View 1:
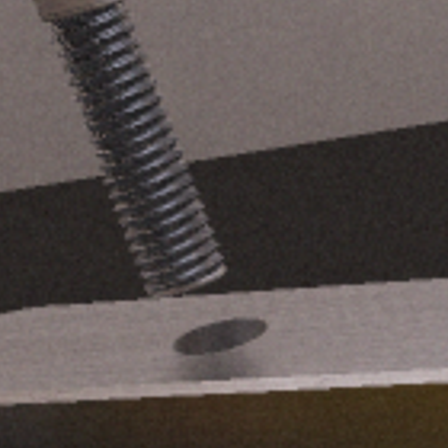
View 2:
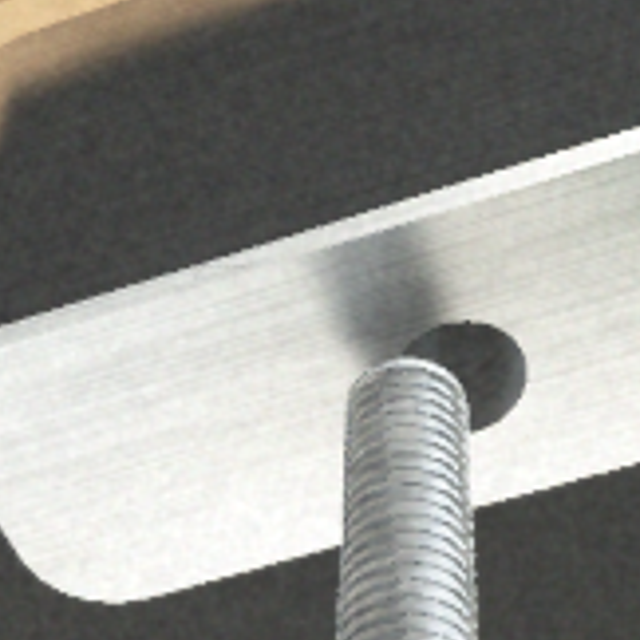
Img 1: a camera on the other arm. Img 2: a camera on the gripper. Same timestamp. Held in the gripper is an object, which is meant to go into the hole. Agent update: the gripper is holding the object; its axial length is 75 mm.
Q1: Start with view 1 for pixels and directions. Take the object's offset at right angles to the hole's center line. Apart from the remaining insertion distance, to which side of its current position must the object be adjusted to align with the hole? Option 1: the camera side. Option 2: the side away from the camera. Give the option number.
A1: 1
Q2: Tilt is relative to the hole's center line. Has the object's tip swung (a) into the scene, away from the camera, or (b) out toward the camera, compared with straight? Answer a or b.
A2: b
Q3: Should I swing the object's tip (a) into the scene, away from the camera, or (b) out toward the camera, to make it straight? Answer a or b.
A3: a
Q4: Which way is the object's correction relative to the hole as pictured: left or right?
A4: Right
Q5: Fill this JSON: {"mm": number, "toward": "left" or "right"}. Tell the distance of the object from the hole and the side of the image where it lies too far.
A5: {"mm": 2.2, "toward": "left"}
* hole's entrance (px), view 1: [220, 336]
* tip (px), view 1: [187, 282]
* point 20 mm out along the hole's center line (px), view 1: [179, 198]
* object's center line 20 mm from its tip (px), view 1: [135, 145]
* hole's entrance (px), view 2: [459, 380]
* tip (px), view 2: [406, 407]
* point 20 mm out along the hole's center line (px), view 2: [485, 517]
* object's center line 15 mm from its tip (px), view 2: [406, 514]
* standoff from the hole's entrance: 6.8 mm
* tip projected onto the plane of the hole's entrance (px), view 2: [400, 362]
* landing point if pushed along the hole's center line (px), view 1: [201, 327]
